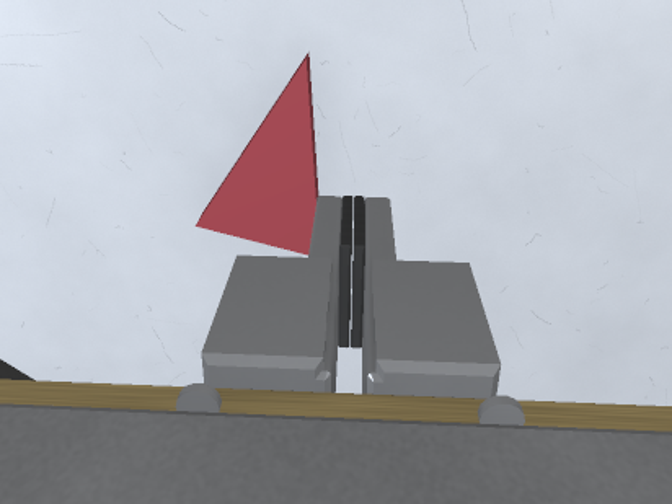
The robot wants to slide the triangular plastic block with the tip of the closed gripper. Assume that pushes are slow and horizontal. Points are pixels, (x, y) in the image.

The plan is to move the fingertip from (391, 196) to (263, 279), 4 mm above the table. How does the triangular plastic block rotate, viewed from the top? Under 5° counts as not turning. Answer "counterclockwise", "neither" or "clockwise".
clockwise
